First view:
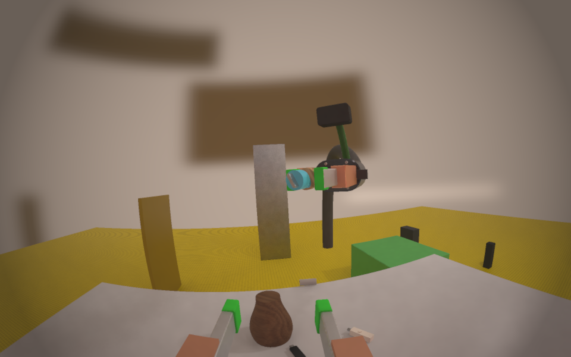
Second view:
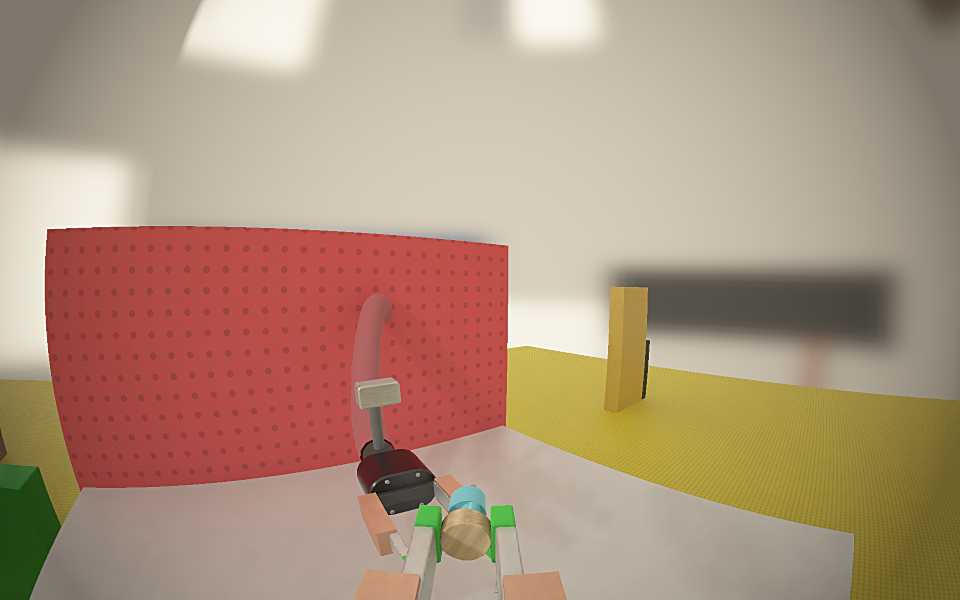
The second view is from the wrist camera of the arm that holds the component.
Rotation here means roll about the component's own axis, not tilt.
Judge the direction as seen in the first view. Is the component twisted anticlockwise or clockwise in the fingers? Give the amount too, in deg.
Anticlockwise, 27.8 deg
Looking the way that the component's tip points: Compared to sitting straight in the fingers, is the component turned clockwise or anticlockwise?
Clockwise
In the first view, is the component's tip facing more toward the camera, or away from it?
Toward
